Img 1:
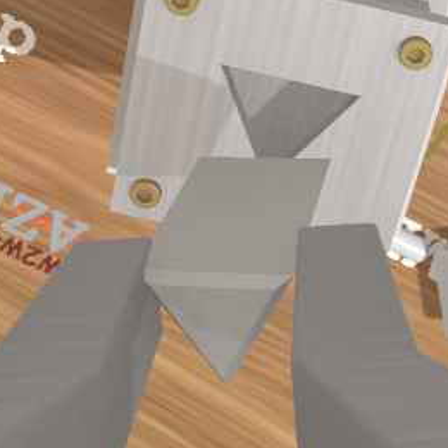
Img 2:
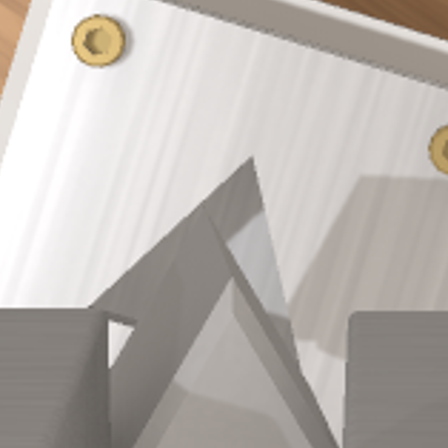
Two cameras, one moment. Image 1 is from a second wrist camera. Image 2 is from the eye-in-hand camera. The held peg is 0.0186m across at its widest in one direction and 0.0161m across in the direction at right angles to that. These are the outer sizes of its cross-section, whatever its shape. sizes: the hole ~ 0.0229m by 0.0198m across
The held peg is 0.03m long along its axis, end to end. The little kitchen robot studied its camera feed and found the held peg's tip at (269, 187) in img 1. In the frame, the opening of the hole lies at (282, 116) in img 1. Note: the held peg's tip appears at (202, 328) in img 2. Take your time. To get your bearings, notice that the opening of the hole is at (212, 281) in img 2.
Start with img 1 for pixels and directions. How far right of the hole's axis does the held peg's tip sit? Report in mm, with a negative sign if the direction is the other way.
0
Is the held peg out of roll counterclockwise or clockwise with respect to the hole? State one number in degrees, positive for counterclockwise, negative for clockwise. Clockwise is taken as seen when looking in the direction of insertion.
+17
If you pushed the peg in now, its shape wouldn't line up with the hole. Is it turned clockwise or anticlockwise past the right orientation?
It's turned anticlockwise past it.
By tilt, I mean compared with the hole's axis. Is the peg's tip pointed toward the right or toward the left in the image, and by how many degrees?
Toward the right, 7°
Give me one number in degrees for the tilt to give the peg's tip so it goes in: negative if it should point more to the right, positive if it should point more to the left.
+7°
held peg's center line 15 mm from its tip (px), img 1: (245, 246)
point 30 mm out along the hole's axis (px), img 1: (264, 220)
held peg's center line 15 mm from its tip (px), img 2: (216, 376)
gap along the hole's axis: 22 mm
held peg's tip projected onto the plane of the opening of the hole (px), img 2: (213, 281)
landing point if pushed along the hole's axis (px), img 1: (282, 116)
